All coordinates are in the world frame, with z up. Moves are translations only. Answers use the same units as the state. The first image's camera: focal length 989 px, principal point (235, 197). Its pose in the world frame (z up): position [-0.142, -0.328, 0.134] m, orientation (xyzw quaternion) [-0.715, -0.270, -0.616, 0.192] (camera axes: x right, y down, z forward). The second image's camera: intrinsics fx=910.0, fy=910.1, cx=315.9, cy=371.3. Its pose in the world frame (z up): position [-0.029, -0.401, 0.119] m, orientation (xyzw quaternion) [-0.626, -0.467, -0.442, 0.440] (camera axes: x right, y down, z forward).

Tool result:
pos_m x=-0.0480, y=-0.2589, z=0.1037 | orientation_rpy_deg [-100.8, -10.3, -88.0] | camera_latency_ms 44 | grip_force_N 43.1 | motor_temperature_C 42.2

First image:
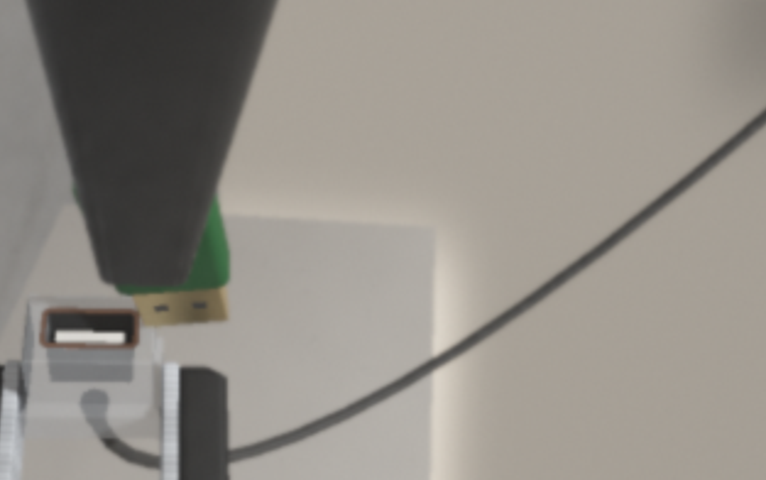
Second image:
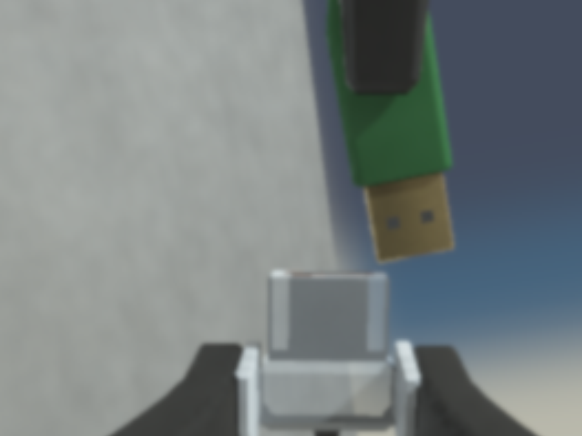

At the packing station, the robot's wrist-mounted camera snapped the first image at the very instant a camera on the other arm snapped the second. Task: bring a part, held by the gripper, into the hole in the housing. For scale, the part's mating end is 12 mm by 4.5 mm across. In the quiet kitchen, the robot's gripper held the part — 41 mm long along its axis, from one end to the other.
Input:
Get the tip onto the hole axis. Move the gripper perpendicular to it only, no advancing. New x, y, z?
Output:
x=-0.0504, y=-0.2627, z=0.0908
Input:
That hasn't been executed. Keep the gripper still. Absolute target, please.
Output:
x=-0.0480, y=-0.2589, z=0.1037
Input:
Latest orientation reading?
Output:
[-100.8, -10.3, -88.0]
